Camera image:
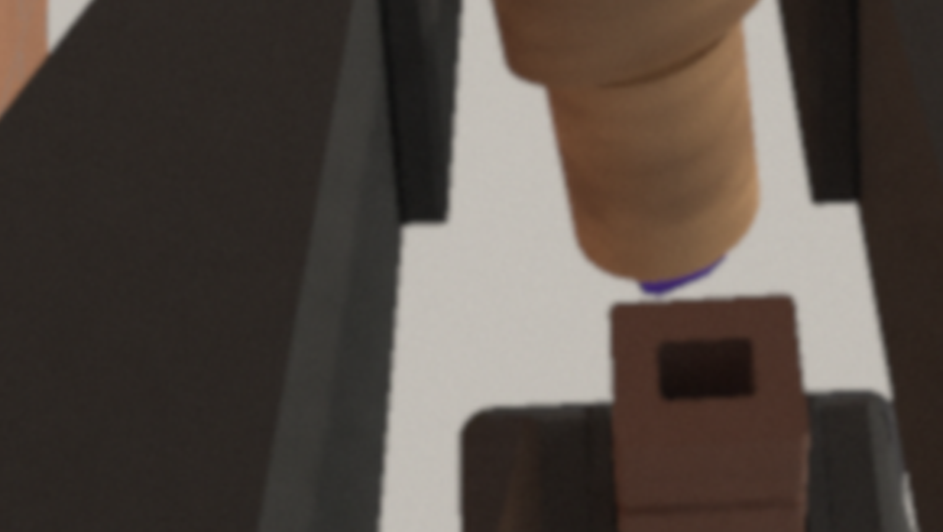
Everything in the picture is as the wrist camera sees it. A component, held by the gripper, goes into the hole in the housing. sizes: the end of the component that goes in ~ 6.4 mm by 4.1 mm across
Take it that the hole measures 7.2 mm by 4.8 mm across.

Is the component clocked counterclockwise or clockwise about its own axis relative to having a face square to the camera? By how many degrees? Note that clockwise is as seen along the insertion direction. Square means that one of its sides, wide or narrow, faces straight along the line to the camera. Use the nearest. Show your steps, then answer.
Across its tip, its midline runs from [650, 283] to [702, 261]
Square to the camera, that would run from [648, 276] to [704, 268]
So it's rolled about 16° counterclockwise
Final answer: 16° counterclockwise
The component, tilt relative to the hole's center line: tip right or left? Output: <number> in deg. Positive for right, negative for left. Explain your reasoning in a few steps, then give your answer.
Tip at [676, 272]
20 mm back along its center line: [651, 108]
If it were straight, that would be at [671, 106]
The difference has a component of 20.1 px left
At about 15.89 px/mm, that's 20.1 / 15.89 = 1.3 mm
Its rear end leans asin(1.3 / 20) = 4° that way, so its tip points right
Final answer: 4
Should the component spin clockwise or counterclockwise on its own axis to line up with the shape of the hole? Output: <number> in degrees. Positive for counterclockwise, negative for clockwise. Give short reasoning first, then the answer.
Across its tip, its midline runs from [650, 283] to [702, 261]
Matched to the hole, that would run from [648, 274] to [704, 269]
So it's rolled about 21° counterclockwise
Final answer: -21
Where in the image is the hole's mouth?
[706, 369]
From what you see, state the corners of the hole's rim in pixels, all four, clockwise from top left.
[655, 341], [753, 336], [758, 397], [659, 402]
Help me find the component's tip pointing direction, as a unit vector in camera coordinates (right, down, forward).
[0.10, 0.69, 0.72]
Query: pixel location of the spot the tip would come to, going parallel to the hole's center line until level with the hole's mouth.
[679, 370]
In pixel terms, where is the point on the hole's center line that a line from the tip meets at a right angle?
[705, 270]
